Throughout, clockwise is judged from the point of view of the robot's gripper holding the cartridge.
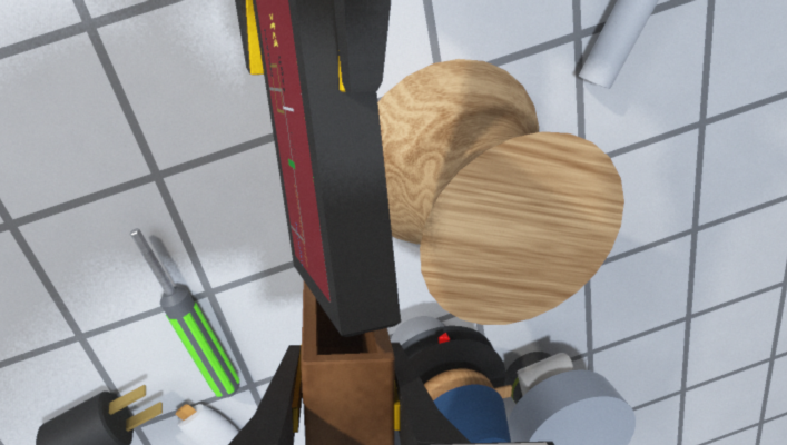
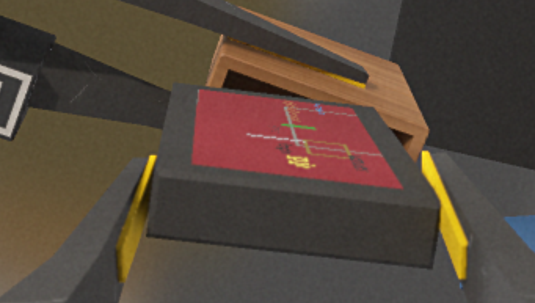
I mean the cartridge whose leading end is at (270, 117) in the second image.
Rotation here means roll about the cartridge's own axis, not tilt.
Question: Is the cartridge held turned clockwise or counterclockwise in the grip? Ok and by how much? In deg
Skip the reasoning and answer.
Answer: Clockwise, 9 deg
